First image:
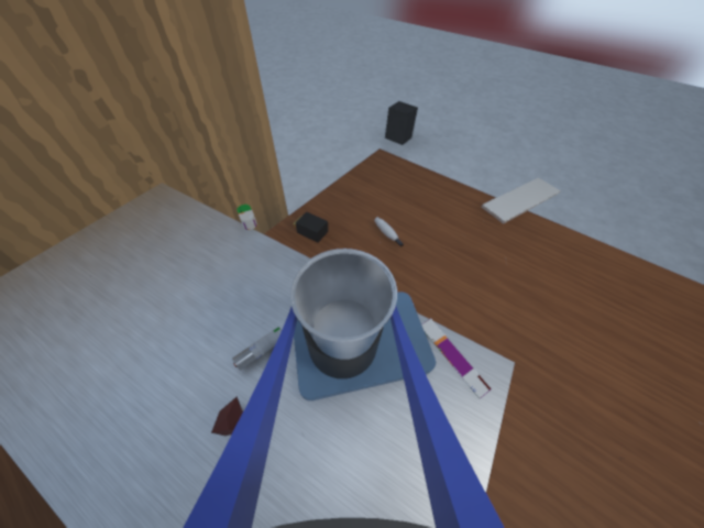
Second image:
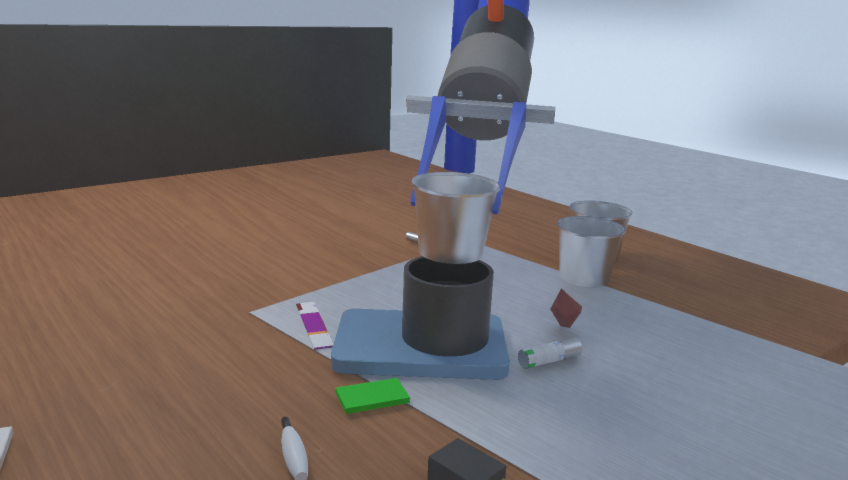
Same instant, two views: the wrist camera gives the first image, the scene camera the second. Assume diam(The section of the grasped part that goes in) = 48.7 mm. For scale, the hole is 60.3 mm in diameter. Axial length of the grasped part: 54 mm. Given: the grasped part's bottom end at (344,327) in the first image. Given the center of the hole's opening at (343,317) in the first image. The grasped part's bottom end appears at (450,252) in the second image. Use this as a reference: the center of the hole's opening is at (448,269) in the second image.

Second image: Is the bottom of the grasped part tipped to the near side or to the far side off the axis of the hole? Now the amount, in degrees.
0°

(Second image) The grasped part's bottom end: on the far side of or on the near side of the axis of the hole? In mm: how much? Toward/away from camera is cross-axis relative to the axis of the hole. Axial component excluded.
12.3 mm to the far side

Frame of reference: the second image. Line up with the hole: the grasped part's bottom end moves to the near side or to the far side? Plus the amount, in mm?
12.3 mm to the near side

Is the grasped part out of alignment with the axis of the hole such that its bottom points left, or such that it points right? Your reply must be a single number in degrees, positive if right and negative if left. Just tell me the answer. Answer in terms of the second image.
-1
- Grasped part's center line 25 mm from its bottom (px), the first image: (344,311)
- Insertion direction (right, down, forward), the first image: [-0.03, 0.61, 0.79]
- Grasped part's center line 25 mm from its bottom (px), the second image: (453,220)
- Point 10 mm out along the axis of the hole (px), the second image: (449,256)
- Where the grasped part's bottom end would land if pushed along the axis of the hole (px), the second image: (450,263)
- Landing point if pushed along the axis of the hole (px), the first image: (344,332)

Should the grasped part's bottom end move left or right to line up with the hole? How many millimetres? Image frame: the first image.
1.3 mm left

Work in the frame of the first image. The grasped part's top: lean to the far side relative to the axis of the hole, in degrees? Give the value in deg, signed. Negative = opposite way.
0

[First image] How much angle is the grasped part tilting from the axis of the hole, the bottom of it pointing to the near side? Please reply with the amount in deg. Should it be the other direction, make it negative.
0
